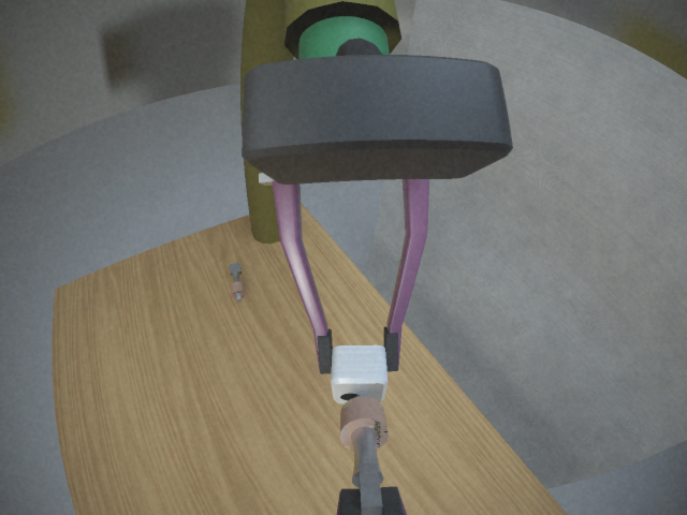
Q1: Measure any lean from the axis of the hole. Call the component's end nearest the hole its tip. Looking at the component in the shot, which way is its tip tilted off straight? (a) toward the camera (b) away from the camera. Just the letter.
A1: b
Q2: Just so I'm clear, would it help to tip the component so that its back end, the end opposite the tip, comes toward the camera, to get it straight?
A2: No
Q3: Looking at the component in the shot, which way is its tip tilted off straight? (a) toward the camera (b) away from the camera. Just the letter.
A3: b
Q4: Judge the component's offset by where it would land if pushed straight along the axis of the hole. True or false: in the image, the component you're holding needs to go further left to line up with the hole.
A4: True
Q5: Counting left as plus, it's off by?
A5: -6.4 mm
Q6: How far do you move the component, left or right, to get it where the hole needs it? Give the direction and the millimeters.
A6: 6.4 mm left
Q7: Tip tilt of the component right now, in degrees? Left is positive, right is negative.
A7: +2°
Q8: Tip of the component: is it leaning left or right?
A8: Left.
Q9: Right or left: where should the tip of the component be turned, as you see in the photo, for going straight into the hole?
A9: right
